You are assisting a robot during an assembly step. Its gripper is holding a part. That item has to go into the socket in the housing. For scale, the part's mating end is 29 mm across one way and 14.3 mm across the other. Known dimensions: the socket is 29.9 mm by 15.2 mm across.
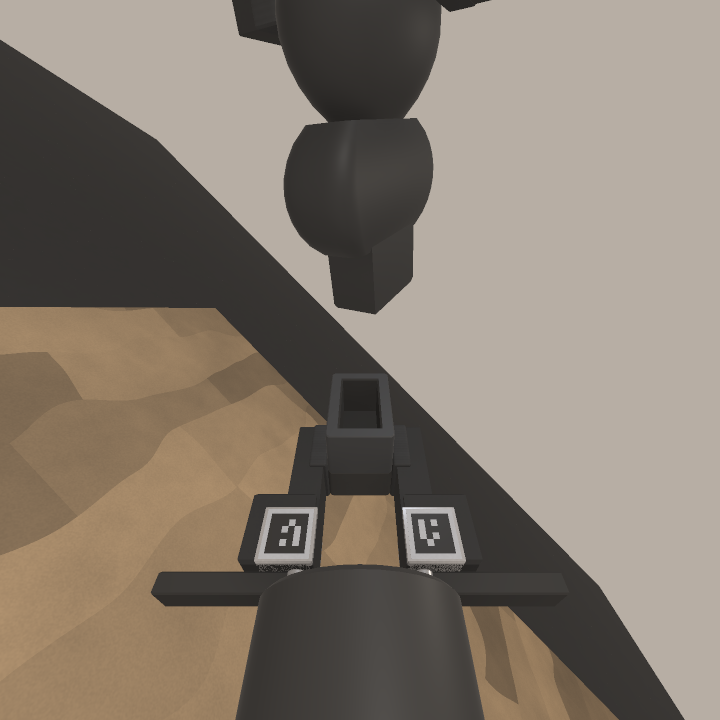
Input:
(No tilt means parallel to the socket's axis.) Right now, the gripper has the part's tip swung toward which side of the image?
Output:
Right
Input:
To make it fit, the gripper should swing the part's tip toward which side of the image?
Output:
Left
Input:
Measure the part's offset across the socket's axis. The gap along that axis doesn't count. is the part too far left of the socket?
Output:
no
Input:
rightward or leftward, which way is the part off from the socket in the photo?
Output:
rightward
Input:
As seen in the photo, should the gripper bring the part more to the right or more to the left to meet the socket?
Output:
It should bring it more to the left.
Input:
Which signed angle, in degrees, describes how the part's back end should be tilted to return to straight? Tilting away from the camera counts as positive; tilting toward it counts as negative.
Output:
+2°
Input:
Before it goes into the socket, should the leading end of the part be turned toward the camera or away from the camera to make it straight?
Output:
toward
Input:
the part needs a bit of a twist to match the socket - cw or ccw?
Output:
ccw
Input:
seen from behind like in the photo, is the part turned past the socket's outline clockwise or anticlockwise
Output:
clockwise
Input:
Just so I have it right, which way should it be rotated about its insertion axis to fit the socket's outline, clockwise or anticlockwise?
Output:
Anticlockwise
